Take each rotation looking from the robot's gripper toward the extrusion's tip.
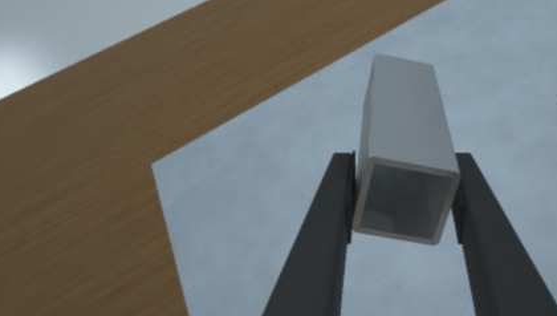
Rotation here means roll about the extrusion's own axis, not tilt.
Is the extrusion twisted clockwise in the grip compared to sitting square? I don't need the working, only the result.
yes
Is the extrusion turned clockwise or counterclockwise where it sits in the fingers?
clockwise
